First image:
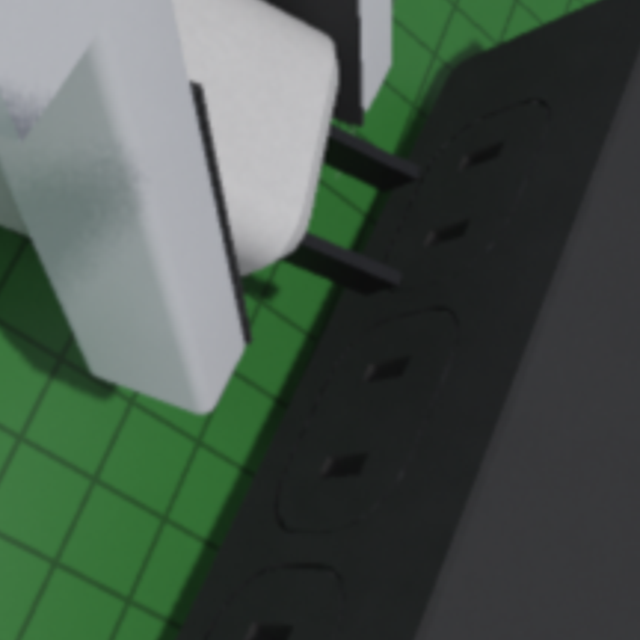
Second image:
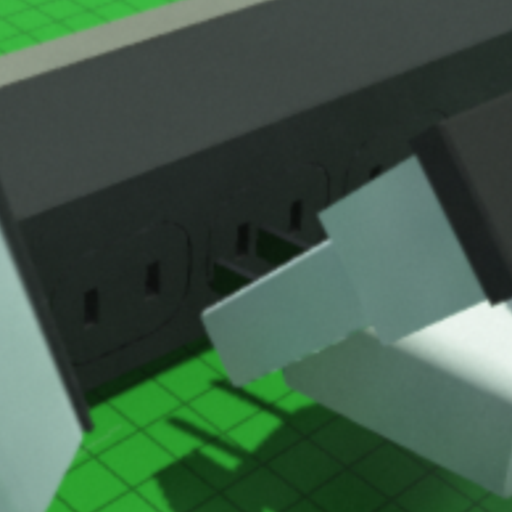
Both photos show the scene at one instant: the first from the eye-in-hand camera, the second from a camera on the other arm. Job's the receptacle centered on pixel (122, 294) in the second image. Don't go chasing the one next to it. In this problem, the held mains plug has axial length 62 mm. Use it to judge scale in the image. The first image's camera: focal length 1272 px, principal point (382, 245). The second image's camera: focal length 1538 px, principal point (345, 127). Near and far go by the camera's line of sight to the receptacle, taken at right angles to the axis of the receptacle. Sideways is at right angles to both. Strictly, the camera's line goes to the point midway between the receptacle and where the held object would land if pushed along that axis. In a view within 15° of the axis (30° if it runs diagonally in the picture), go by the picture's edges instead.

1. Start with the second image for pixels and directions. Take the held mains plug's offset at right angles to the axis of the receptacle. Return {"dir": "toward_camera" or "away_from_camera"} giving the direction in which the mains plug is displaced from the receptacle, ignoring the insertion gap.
{"dir": "away_from_camera"}
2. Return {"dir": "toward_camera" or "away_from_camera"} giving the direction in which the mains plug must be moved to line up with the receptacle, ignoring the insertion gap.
{"dir": "toward_camera"}
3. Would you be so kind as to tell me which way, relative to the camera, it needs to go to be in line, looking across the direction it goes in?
Toward the camera
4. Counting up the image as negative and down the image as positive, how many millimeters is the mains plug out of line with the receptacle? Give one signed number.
-17 mm
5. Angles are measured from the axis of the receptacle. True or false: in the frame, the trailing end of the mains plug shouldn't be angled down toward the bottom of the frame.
False
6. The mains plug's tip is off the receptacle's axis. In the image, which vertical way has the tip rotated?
Down
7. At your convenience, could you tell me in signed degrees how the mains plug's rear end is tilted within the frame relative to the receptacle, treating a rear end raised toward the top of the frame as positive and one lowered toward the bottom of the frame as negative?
+11°
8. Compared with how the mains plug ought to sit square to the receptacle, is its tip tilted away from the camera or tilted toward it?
Toward it
